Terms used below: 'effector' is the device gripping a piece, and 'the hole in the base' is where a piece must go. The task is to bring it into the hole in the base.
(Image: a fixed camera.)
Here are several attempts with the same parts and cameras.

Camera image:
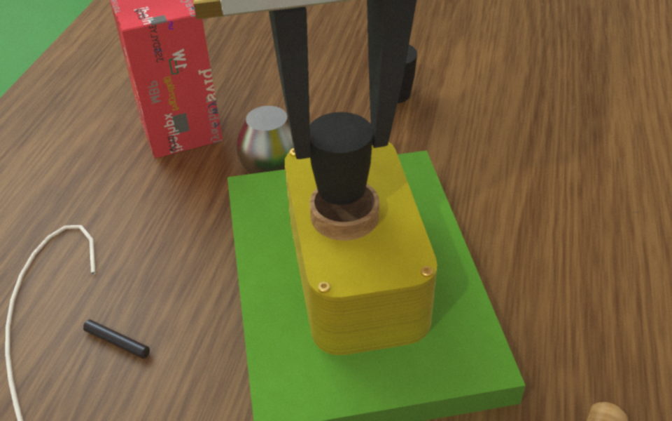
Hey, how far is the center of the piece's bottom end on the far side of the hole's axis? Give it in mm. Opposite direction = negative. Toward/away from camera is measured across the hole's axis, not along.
4.4

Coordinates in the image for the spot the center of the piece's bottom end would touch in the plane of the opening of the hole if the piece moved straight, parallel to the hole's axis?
(341, 193)

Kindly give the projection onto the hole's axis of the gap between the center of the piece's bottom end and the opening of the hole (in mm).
2.9

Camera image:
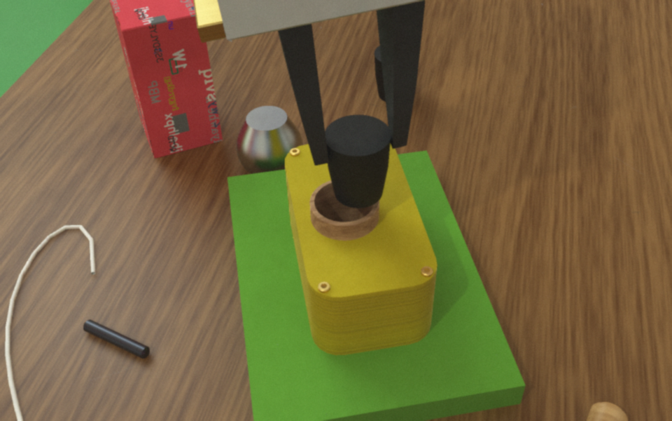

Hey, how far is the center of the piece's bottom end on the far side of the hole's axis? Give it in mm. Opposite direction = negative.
1.5

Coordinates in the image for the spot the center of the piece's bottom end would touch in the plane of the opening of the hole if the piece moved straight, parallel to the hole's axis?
(358, 198)

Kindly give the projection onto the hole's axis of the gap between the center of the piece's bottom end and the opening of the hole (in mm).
3.6

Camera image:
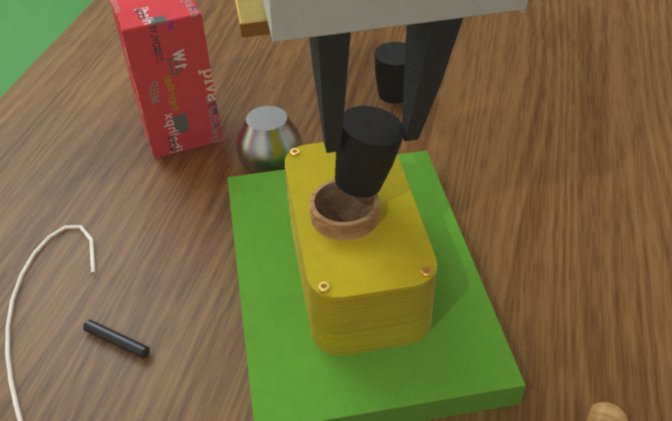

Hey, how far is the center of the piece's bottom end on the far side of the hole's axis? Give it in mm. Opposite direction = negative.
8.4

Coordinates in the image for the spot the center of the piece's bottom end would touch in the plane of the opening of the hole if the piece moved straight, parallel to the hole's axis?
(358, 186)

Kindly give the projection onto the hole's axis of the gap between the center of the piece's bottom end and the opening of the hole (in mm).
2.8

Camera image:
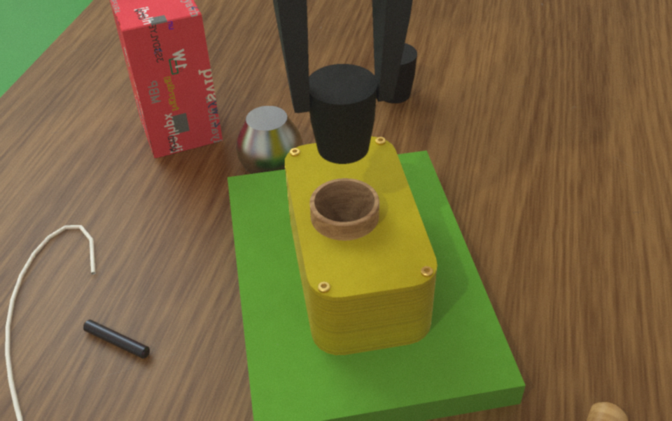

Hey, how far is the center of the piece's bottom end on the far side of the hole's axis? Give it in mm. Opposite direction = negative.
0.0

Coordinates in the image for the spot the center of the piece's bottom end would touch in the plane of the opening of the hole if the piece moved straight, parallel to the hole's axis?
(344, 200)

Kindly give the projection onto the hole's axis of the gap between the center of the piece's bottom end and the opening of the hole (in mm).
27.7

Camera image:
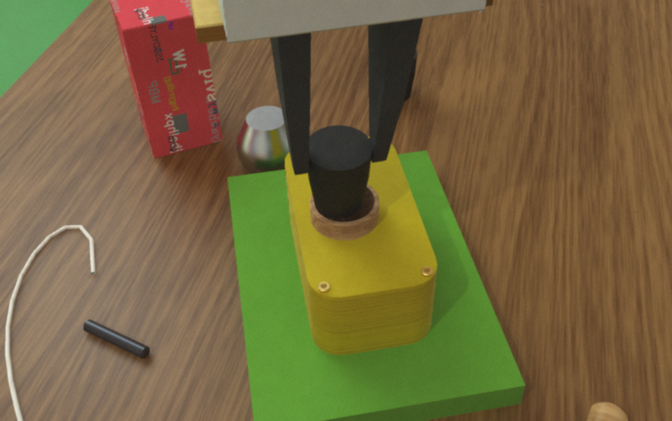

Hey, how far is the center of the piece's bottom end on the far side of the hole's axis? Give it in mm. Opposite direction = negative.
-0.6

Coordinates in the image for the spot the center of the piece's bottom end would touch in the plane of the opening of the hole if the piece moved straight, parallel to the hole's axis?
(338, 201)

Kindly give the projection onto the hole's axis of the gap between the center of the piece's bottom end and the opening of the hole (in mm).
0.8

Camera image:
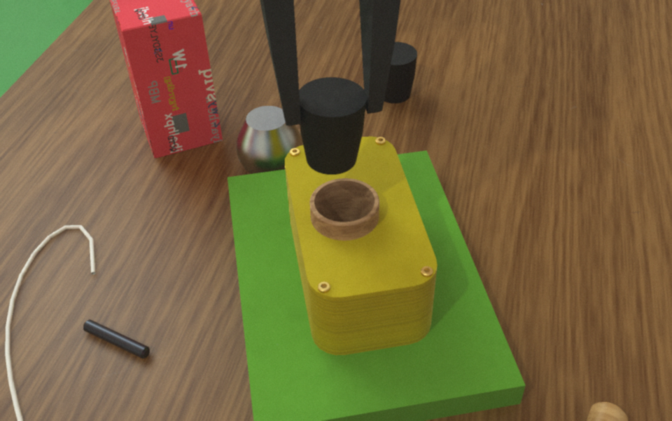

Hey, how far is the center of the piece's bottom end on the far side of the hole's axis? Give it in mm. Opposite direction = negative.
2.7

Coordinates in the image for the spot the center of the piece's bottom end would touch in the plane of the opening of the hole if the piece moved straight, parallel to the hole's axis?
(332, 196)

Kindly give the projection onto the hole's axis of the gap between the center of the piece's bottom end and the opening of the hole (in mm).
20.3

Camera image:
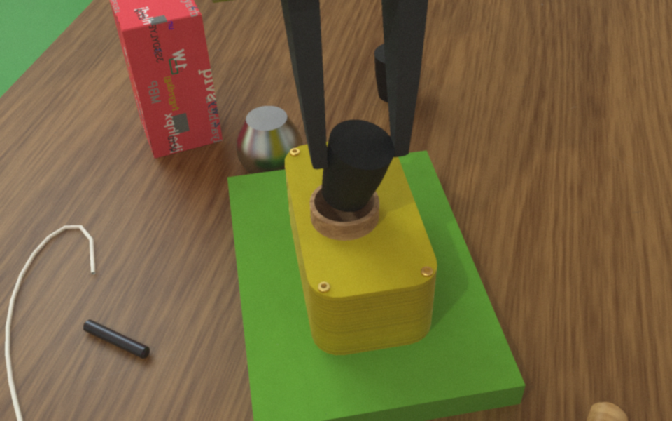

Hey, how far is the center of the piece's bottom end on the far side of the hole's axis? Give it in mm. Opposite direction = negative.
0.1

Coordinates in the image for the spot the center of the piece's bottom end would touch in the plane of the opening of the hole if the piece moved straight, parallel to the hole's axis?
(345, 200)

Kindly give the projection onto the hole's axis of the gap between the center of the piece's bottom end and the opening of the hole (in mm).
4.3

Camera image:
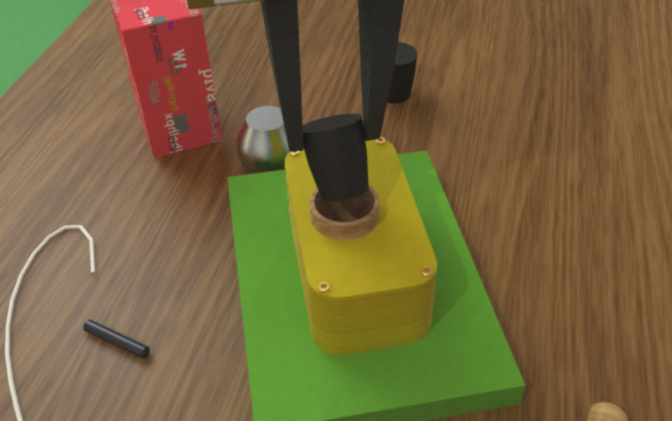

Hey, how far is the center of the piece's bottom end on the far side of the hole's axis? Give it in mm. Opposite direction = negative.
0.0

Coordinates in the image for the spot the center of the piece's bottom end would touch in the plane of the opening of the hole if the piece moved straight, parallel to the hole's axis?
(345, 200)

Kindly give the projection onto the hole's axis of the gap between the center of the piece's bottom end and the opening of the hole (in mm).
4.6
